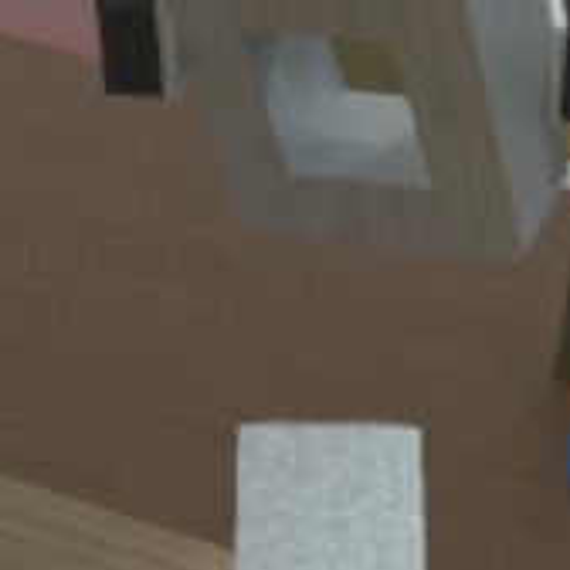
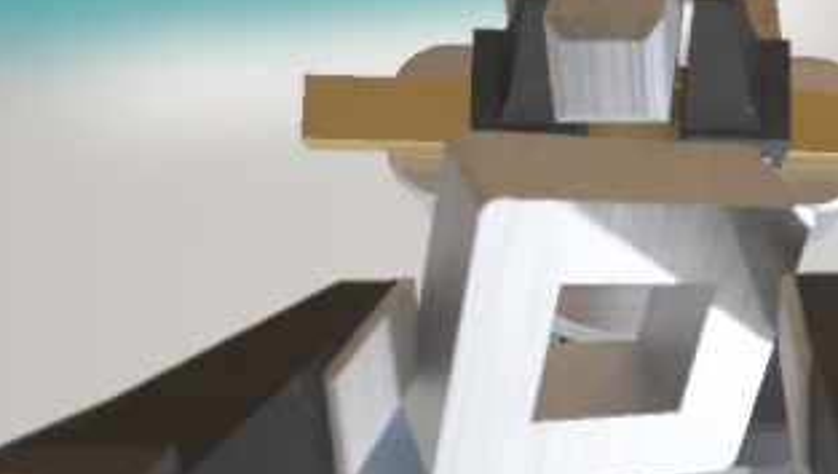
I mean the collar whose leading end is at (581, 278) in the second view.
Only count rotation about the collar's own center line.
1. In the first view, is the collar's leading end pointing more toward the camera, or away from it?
toward

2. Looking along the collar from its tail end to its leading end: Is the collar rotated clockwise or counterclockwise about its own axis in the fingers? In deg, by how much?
17 deg clockwise

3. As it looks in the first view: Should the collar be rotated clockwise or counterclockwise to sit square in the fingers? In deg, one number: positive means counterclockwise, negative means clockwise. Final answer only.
-17

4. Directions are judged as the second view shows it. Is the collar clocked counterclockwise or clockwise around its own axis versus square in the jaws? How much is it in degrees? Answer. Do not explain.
17 deg clockwise
